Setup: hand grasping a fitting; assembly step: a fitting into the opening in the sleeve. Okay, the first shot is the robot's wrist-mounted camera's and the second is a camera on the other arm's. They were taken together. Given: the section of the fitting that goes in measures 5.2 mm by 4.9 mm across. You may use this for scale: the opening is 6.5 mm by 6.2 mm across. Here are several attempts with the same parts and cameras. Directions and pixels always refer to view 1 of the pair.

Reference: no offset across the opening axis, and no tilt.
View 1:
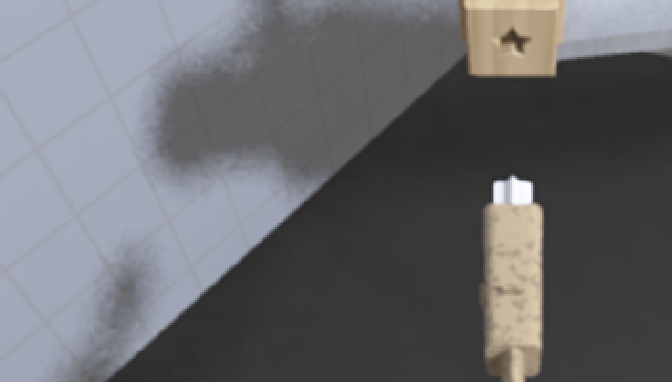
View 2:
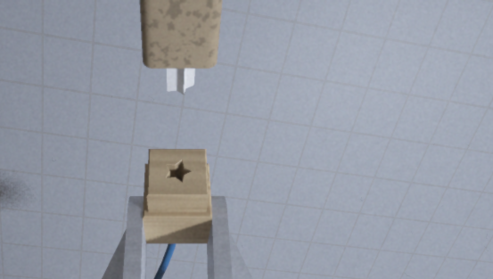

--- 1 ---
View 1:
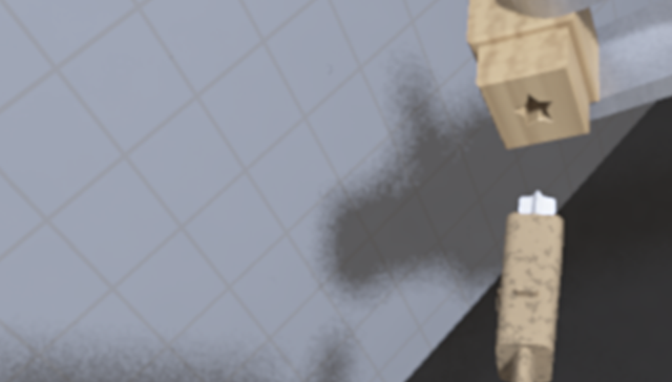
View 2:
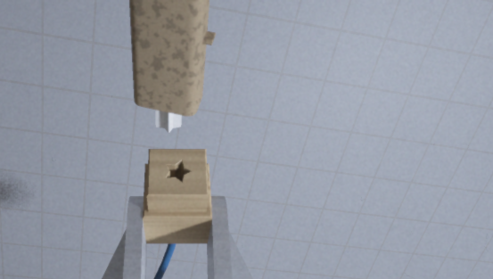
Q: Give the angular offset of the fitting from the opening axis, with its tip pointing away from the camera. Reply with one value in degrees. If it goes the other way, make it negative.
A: 0.3
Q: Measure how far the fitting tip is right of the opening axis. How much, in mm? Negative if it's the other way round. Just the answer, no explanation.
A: 0.8
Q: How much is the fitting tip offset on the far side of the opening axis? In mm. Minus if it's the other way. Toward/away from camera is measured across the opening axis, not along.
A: 2.0
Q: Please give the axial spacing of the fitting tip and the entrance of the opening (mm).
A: 16.6 mm

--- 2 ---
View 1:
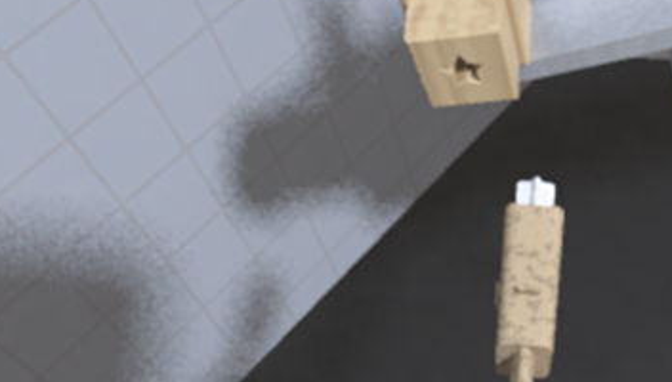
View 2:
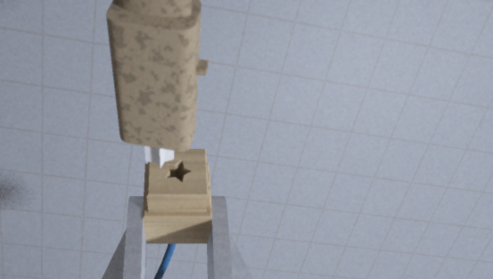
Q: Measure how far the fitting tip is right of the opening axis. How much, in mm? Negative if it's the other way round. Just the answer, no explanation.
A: 11.4
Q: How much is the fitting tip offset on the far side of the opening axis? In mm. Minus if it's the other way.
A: 1.3
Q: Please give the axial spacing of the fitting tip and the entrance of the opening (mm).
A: 19.3 mm

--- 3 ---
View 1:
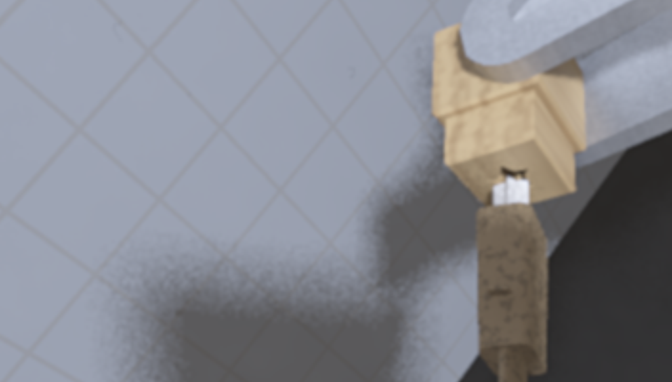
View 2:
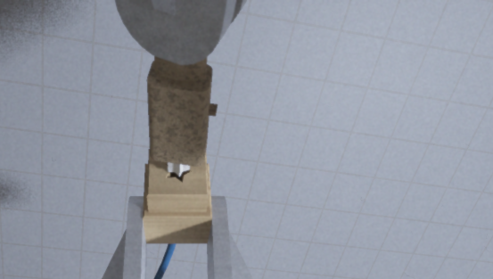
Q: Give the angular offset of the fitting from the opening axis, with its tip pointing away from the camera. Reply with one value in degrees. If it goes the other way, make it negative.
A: 0.0
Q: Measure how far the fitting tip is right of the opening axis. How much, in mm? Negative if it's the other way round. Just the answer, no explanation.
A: 0.1
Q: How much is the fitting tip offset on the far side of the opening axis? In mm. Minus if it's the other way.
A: -0.2
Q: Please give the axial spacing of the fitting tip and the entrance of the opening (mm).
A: 1.4 mm

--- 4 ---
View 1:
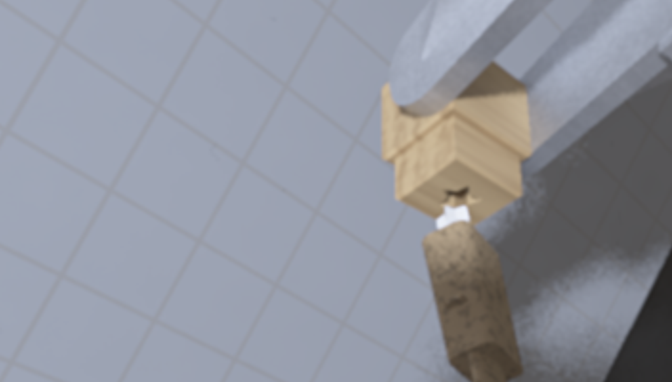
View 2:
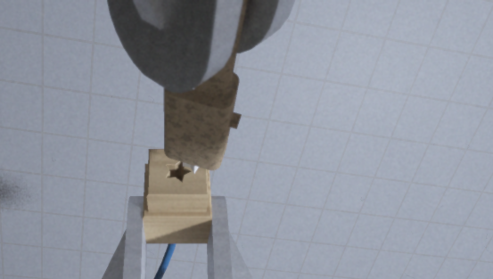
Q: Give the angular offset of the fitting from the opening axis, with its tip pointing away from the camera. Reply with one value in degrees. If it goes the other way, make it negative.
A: 7.1
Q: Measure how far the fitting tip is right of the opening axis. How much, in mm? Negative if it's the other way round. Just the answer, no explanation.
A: -1.0
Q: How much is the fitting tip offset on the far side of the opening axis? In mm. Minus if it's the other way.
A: -4.3
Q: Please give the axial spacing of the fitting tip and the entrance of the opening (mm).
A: 6.3 mm

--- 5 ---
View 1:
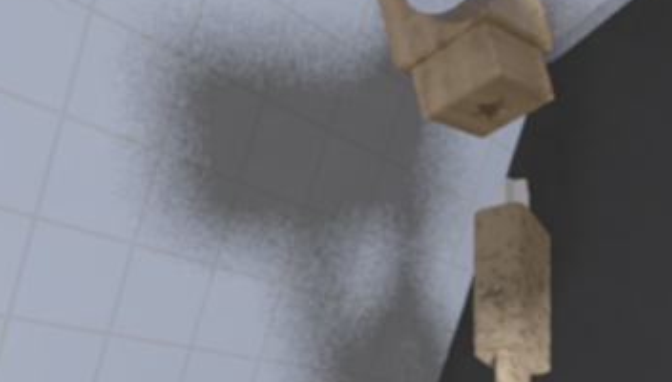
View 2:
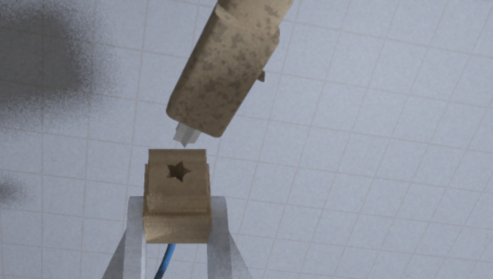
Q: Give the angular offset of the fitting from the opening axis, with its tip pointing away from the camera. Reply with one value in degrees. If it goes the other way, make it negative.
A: 16.5
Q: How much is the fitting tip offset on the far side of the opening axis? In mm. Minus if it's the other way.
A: -1.3
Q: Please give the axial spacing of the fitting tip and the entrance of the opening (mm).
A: 12.7 mm
